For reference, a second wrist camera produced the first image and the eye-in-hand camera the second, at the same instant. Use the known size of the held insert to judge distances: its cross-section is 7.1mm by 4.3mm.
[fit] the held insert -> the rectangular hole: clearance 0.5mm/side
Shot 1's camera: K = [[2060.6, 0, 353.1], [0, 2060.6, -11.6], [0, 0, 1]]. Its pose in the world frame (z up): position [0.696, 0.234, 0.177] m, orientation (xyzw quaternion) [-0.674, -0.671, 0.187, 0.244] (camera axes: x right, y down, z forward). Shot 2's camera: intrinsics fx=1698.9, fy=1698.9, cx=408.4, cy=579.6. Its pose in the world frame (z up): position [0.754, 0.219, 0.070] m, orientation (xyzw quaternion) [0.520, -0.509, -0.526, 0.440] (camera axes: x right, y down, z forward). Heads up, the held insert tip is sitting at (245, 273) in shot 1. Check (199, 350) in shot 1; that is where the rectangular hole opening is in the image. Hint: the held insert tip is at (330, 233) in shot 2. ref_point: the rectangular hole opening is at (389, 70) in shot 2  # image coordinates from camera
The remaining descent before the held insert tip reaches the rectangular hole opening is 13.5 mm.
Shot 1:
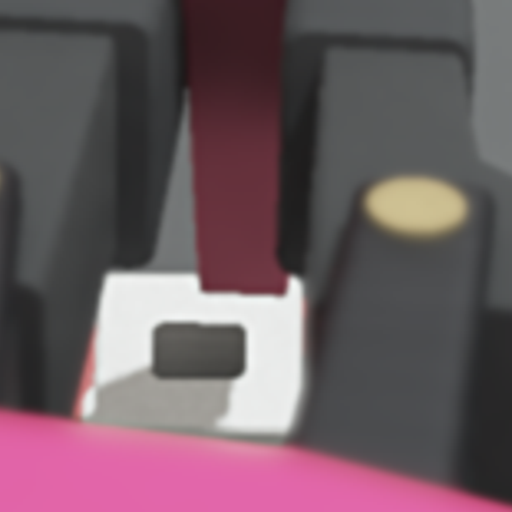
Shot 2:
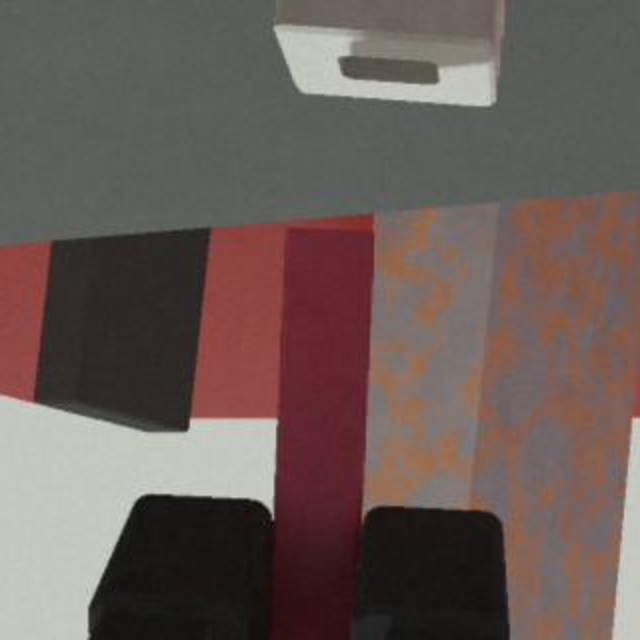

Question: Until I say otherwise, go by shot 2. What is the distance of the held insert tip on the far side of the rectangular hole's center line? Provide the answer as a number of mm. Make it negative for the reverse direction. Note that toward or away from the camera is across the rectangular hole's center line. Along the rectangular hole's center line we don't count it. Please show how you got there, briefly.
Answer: Shot 2: tip at (330, 233), rectangular hole at (389, 70)
Shot 1: tip at (245, 273), rectangular hole at (199, 350)
Let g be the gap along the axis, d the offset away from shot 2's camera, and s the offset to the right in shot 2
s ≈ -3.3 mm
In shot 2 it looks 12.9 mm out along the axis: 0.94 g + 0.34 d = 12.9
In shot 1 it looks 5.9 mm out along the axis: 0.43 g + 0.9 d + 0.1 s = 5.9
Solving: g = 13.6 mm, d = 0.4 mm
So: 0.4
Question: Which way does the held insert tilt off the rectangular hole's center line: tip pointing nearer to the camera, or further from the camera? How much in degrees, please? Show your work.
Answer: If it were straight, the held insert would be seen about 75° from end-on
It's seen about 81° from end-on
Its tail end leans 81 - 75 = 6° further from the camera, so its tip points nearer to the camera
So: nearer, 6°
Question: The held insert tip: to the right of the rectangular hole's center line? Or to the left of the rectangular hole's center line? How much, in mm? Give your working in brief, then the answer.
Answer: Tip at (330, 233), rectangular hole at (389, 70)
Gap along the axis ≈ 13.5 mm
Pushed straight in, it lands at (347, 67)
Its miss has a component of 41.3 px to the left
Scale that way ≈ 12.5 px/mm
Offset = 41.3 / 12.5 = 3.3 mm
So: left, 3.3 mm
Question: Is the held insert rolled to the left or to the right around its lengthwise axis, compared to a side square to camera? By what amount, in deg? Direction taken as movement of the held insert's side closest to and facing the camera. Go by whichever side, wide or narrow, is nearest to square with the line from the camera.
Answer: left, 3°
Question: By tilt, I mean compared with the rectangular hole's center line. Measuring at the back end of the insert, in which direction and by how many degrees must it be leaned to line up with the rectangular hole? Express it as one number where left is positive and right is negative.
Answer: +3°
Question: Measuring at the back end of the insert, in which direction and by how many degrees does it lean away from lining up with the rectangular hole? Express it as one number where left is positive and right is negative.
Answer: -3°
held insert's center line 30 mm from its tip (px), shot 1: (239, 22)
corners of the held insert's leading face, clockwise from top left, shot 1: (201, 247), (292, 252), (289, 298), (196, 294)
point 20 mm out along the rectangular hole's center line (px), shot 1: (203, 232)
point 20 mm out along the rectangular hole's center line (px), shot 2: (363, 316)
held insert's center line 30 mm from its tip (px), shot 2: (314, 608)
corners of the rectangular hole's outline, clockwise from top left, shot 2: (335, 54), (437, 62), (440, 86), (342, 78)
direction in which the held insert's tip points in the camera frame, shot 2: [0.05, -1.00, -0.03]
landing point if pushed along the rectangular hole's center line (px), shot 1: (239, 350)
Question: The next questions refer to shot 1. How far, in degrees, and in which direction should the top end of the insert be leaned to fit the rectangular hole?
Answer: 3° to the right
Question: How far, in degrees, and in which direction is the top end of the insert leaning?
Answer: 3° to the left
